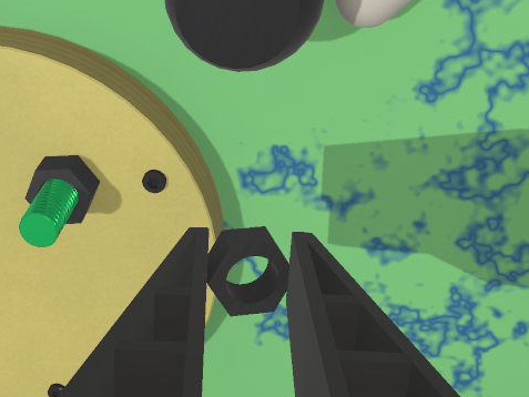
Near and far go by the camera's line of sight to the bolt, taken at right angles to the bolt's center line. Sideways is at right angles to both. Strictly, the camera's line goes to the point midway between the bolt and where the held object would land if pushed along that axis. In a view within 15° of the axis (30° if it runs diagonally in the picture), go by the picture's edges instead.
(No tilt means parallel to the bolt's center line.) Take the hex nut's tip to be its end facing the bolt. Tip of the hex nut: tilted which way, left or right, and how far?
15° to the left
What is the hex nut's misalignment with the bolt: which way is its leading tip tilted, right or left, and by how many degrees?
Left, 15 degrees
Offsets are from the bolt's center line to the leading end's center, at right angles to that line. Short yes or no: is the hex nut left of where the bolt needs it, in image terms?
No
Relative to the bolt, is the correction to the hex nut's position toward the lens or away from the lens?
Away from the lens
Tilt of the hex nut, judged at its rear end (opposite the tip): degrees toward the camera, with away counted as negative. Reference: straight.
13°
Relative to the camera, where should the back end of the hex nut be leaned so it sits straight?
Away from the camera
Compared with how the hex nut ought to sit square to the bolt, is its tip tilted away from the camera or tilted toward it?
Away from the camera
